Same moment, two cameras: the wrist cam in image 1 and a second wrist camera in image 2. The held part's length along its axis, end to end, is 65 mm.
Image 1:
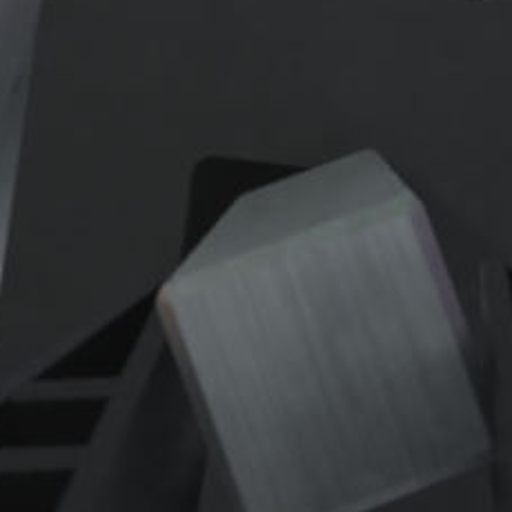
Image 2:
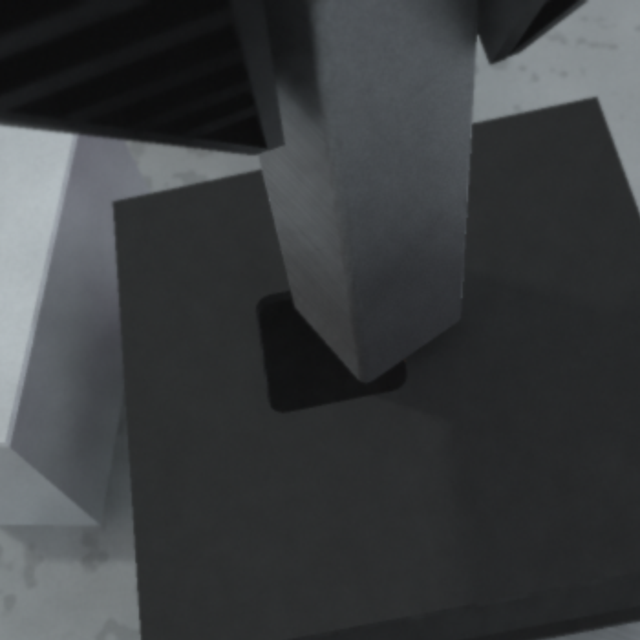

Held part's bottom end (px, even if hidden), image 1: (330, 242)
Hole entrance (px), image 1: (266, 247)
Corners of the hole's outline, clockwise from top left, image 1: (193, 153), (360, 174), (338, 342), (170, 321)
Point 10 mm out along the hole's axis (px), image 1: (256, 259)
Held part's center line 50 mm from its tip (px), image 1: (332, 326)
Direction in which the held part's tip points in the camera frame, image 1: [-0.08, 0.04, 1.00]
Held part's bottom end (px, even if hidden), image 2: (377, 313)
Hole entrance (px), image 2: (329, 341)
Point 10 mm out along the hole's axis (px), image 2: (318, 304)
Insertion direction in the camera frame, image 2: [0.12, 0.39, 0.91]
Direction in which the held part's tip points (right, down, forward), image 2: [0.07, 0.41, 0.91]
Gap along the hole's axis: 2 mm
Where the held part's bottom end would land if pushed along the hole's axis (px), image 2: (378, 319)
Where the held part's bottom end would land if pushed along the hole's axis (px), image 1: (331, 240)
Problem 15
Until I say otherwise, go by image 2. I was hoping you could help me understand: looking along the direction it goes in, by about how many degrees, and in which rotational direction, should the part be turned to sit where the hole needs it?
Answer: 27° clockwise
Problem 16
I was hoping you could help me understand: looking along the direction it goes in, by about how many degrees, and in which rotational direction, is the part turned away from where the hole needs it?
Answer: 27° counterclockwise
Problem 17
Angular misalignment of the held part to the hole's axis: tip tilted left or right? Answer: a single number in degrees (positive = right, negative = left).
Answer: -3
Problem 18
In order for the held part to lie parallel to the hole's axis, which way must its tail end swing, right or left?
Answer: Left
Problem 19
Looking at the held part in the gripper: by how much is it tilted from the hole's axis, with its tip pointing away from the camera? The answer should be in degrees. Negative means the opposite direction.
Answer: 0
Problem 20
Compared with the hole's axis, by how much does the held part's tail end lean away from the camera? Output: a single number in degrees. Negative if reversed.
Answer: 0
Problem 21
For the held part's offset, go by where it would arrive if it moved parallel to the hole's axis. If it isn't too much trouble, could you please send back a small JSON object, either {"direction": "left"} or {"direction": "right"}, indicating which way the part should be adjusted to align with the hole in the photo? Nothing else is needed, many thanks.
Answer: {"direction": "left"}
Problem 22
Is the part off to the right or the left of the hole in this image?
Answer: The right
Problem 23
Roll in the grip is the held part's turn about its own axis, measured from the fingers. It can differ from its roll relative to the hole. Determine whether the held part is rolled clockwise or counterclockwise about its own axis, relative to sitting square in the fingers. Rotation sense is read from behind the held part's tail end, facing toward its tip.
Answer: Counterclockwise
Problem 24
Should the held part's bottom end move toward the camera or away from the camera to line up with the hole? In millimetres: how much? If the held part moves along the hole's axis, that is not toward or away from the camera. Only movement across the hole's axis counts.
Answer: Toward, 2 mm
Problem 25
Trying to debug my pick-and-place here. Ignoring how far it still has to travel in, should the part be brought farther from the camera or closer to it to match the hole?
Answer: Closer
